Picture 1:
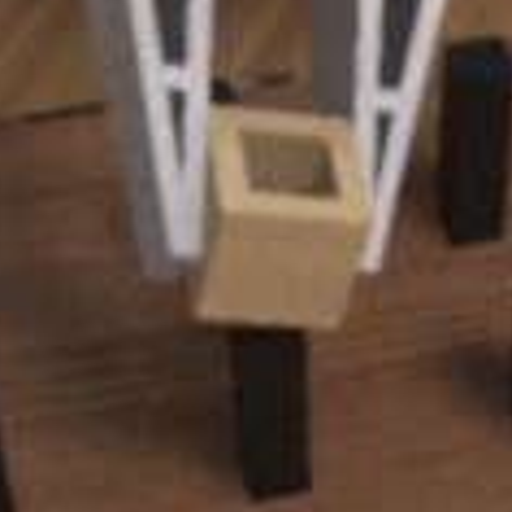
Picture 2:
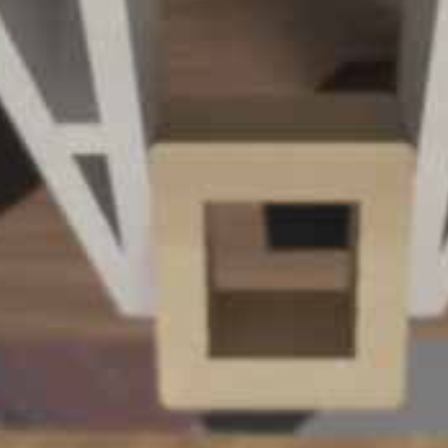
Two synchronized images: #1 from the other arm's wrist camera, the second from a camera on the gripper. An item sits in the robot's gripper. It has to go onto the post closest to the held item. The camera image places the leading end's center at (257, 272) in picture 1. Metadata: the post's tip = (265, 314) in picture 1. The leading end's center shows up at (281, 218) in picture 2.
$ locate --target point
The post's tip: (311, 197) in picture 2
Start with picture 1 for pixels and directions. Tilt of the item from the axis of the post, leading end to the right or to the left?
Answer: left

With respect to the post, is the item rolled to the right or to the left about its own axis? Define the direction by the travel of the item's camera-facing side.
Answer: left

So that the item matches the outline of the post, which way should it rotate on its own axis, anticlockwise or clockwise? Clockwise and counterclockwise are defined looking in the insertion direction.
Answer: anticlockwise

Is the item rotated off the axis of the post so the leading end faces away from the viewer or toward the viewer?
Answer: toward

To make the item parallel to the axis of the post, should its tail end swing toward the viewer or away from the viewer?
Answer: toward
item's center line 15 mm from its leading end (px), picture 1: (284, 182)
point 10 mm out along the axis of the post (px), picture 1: (262, 260)
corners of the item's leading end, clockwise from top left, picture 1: (177, 214), (317, 227), (340, 330), (193, 320)
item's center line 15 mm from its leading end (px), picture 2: (281, 271)
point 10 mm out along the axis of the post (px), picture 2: (281, 230)
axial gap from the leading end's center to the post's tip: 7.7 mm
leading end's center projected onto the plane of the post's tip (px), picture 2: (304, 193)
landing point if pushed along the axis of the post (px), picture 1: (260, 313)

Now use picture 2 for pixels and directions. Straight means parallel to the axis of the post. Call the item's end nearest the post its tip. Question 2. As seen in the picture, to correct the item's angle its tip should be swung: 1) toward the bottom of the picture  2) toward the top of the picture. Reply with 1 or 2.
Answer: 2
